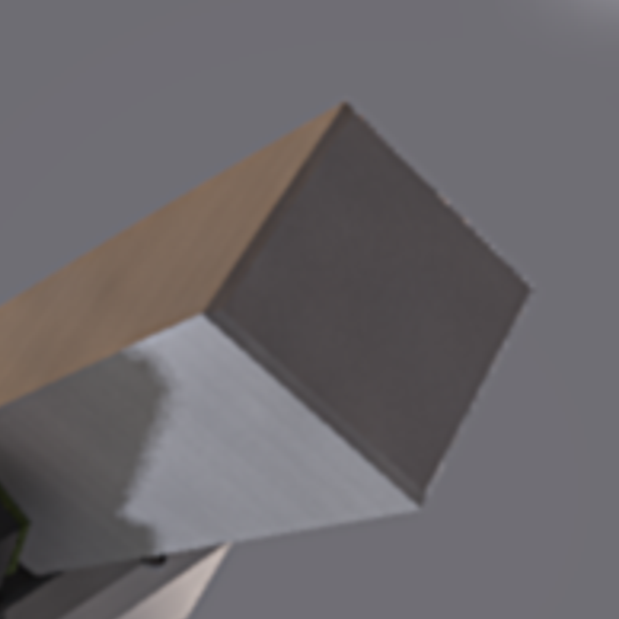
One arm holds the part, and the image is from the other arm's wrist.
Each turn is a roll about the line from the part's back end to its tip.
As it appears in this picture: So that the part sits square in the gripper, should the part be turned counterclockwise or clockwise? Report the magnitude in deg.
clockwise, 24°
